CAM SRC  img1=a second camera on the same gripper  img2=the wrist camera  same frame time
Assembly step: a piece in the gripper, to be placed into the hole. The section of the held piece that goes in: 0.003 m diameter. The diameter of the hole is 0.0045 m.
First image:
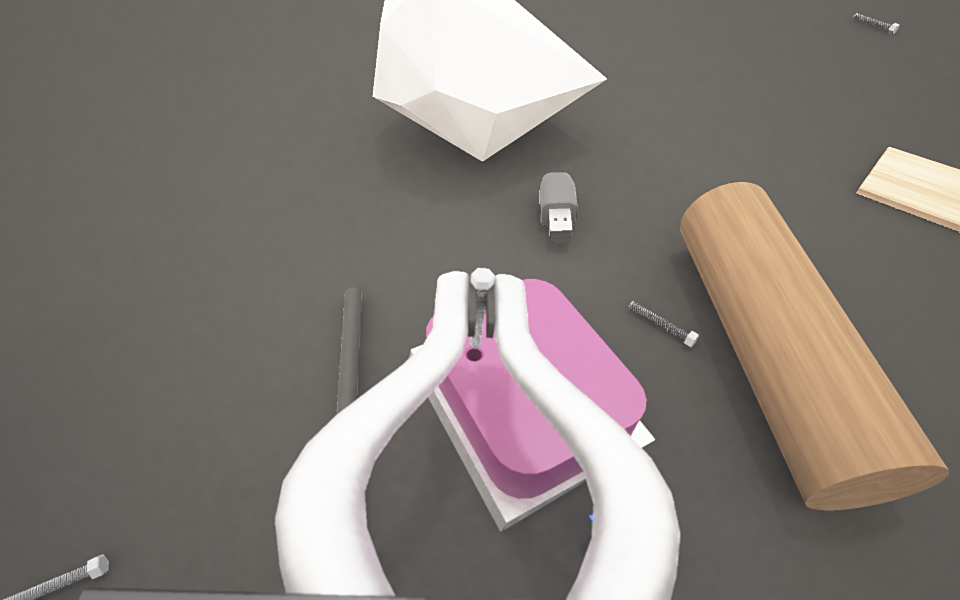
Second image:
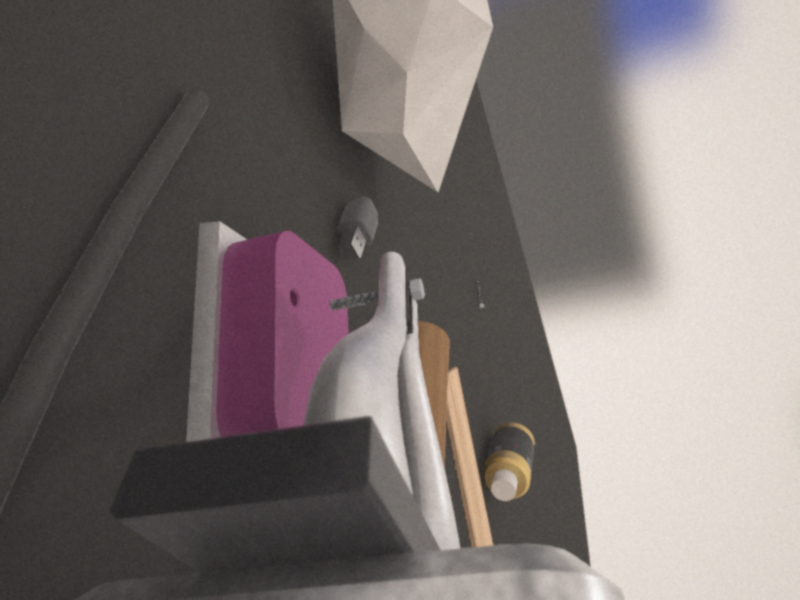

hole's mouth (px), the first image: [474, 353]
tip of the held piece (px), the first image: [475, 343]
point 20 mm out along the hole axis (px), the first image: [475, 307]
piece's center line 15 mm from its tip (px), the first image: [480, 302]
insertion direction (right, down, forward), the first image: [-0.03, 0.66, 0.75]
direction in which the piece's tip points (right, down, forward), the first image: [-0.08, 0.72, 0.69]
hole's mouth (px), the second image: [295, 298]
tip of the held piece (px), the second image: [331, 305]
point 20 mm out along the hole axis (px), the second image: [364, 285]
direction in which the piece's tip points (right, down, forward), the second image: [-0.97, 0.18, 0.17]
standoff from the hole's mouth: 12 mm
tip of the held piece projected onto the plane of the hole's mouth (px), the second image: [290, 312]
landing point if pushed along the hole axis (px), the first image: [474, 369]
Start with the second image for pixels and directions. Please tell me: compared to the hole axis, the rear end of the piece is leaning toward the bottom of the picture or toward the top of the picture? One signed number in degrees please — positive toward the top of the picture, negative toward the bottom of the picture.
1
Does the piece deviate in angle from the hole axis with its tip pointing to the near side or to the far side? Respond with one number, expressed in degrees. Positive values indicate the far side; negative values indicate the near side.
-6
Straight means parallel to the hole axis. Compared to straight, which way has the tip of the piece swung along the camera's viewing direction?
Toward the camera
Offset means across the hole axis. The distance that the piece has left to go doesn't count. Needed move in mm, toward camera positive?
-4 mm
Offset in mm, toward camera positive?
4 mm
